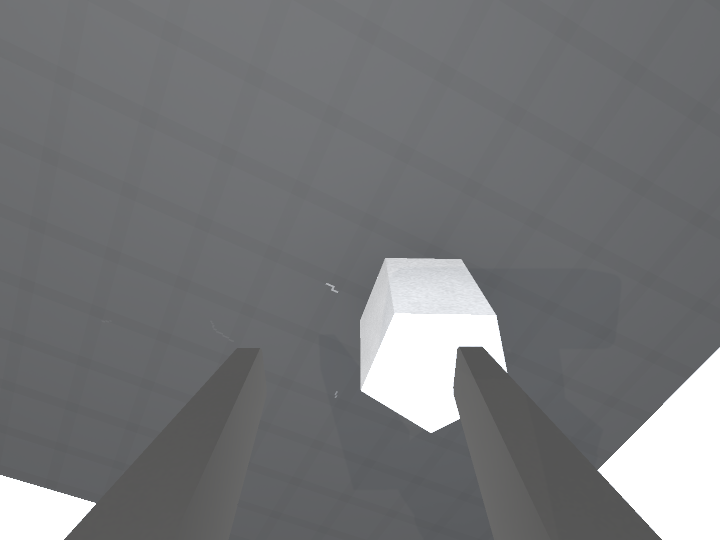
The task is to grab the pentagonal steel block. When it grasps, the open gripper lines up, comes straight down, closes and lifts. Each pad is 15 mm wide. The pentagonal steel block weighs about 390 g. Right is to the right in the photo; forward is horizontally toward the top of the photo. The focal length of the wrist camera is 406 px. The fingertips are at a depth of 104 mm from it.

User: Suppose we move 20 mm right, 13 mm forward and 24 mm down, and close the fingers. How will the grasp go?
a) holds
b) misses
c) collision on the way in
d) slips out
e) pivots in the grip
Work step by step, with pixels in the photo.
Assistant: Open fingertips: (343, 281) and (507, 280)
Their height above the table: 24 mm
Way in: clear.
The fingers overlap it by 16 mm from their tips.
Width at the pads: 30 mm
Once gripped, the pads press on it about 20° from head-on.
Weight: about 390 g
Center of mass: (427, 333), 18 mm horizontally from the middle of where it's gripped
The pads can hold that.
Answer: a

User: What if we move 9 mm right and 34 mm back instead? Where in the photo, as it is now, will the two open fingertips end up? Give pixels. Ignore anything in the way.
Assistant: (306, 466) and (474, 464)
